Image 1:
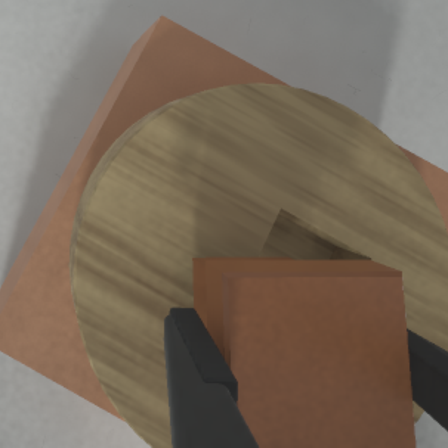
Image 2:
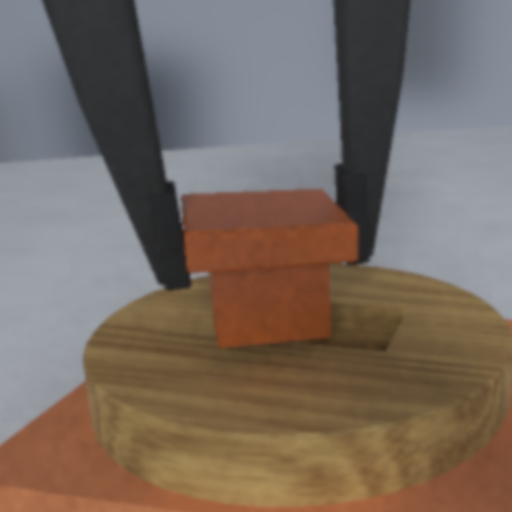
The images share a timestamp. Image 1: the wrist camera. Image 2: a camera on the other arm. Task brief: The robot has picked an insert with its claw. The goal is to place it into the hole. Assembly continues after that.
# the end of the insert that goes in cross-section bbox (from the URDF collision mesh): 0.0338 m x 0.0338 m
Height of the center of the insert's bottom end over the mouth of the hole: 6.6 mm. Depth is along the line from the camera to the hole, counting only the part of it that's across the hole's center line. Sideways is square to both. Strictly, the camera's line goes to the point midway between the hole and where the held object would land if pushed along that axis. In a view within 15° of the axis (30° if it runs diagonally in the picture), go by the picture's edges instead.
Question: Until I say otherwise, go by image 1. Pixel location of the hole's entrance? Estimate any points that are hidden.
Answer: (305, 280)
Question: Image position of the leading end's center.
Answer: (242, 309)
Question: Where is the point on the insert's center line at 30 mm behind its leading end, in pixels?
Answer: (300, 356)
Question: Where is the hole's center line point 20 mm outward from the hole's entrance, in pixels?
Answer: (347, 302)
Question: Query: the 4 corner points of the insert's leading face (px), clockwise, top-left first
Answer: (192, 257), (288, 257), (294, 361), (195, 363)
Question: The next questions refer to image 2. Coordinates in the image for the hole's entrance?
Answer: (344, 324)
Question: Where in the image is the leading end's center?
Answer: (268, 321)
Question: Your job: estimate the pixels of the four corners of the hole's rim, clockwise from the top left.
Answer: (309, 300), (407, 309), (385, 351), (273, 340)
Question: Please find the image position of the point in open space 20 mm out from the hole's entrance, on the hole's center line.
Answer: (343, 269)
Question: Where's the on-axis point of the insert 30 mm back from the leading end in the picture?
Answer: (264, 232)
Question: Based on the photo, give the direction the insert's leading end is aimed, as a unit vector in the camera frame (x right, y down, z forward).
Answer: [-0.03, 0.93, 0.36]
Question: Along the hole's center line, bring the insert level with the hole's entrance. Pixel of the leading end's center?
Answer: (269, 339)
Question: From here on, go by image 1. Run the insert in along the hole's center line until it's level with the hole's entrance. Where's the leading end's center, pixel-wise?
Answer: (233, 301)
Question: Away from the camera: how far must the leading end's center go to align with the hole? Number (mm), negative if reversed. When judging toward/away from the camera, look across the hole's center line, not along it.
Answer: 18.9
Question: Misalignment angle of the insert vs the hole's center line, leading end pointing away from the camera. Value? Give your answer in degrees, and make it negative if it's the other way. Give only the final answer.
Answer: -0.3
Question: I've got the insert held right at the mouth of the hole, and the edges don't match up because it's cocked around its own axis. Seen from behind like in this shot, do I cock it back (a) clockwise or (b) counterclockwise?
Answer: a
